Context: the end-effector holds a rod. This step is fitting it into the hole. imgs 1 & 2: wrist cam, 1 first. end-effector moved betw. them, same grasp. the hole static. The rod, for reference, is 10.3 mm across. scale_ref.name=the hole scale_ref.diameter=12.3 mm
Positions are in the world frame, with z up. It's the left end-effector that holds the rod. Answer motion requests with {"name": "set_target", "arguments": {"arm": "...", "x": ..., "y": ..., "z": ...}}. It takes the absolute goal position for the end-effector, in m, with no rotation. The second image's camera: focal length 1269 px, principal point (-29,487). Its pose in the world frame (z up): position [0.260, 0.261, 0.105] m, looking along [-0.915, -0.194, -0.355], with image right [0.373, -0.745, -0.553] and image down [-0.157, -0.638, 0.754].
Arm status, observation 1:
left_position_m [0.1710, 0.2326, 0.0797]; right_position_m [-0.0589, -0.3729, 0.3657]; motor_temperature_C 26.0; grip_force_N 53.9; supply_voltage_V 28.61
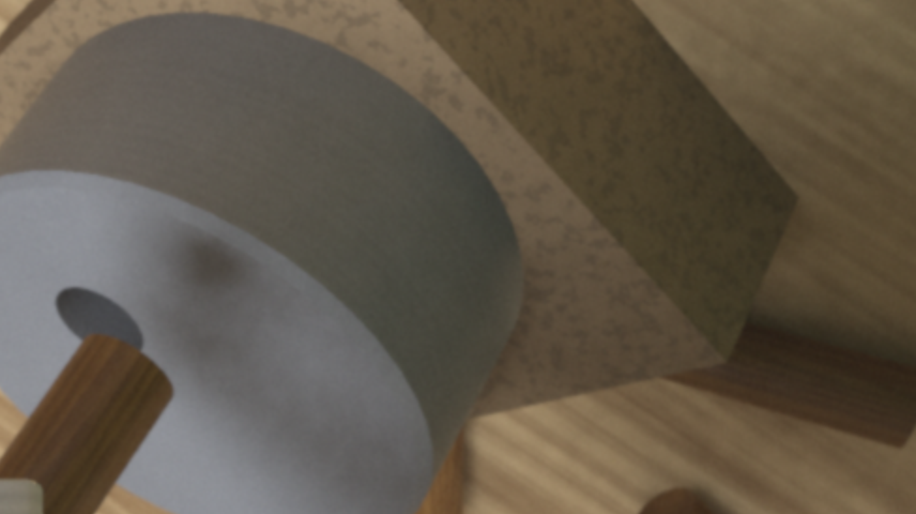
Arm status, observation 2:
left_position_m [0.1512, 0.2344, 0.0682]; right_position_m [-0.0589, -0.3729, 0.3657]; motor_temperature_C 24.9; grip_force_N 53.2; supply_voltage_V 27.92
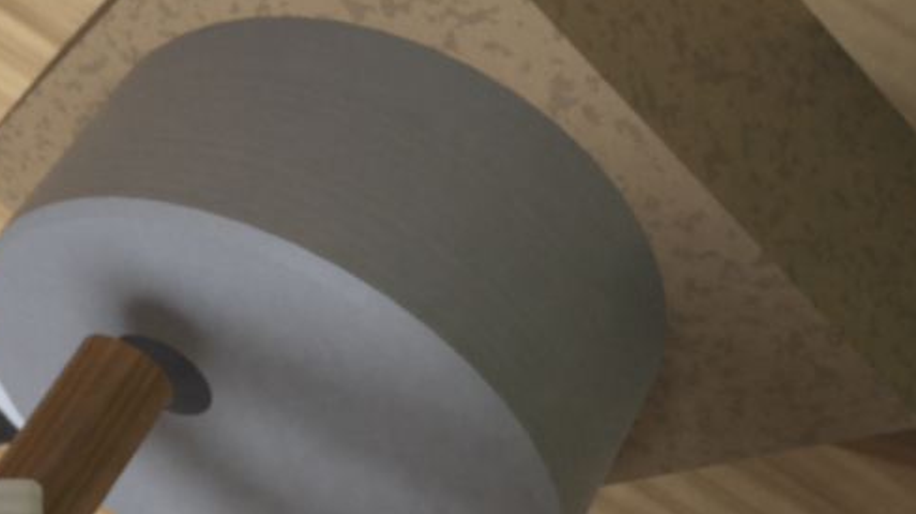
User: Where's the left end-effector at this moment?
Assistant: [0.1512, 0.2344, 0.0682]
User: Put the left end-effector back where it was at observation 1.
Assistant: {"name": "set_target", "arguments": {"arm": "left", "x": 0.1710, "y": 0.2326, "z": 0.0797}}
